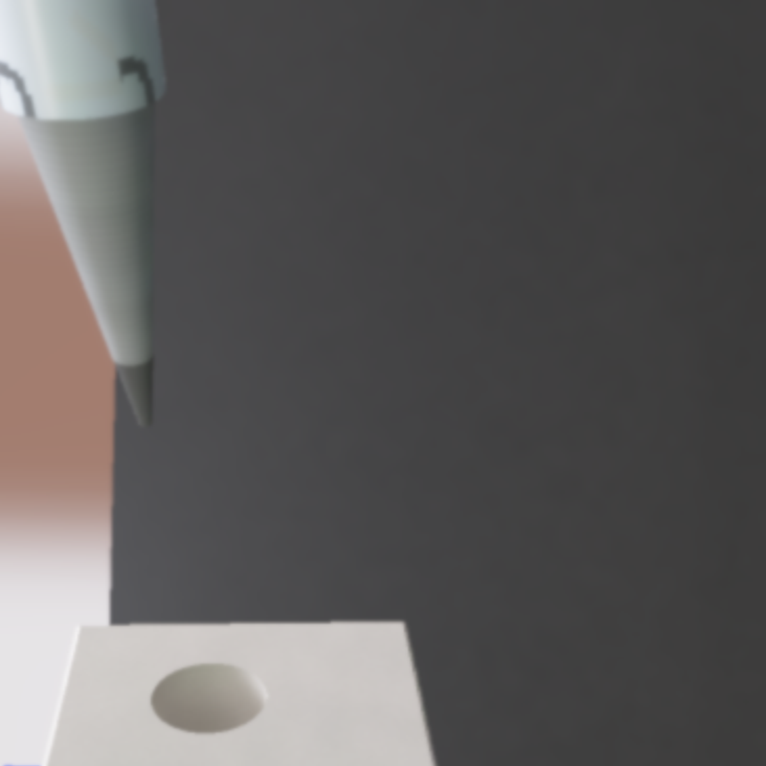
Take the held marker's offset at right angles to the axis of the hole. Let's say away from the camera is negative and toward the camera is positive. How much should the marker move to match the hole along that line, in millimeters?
+2 mm

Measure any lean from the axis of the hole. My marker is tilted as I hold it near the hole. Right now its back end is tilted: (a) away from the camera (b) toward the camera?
b

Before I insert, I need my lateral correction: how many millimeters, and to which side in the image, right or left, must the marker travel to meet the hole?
4 mm, right

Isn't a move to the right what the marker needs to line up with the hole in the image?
Yes

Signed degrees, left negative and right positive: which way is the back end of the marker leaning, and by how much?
-4°
